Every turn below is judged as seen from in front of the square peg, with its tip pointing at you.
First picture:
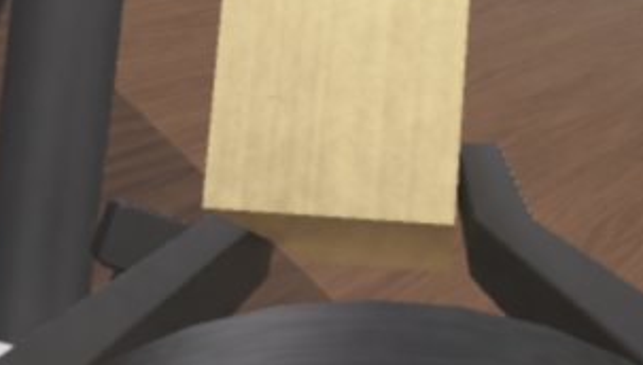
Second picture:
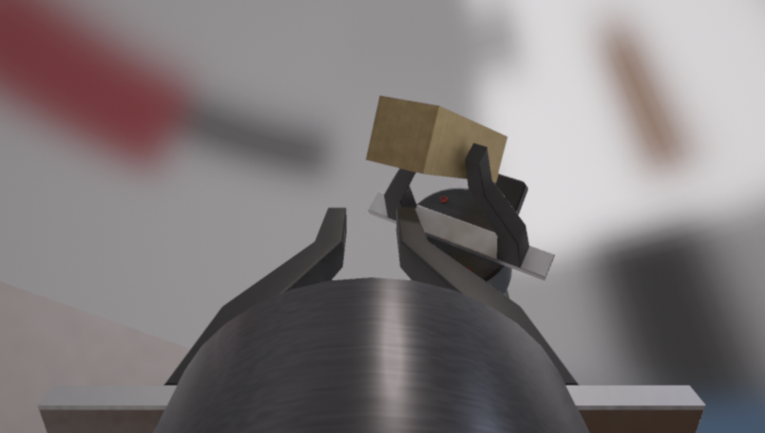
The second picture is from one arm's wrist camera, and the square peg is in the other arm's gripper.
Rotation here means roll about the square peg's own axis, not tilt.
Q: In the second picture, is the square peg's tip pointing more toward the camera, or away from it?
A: Toward

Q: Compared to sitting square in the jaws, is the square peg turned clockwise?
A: No

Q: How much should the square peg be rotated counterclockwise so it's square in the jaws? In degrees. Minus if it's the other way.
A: -4
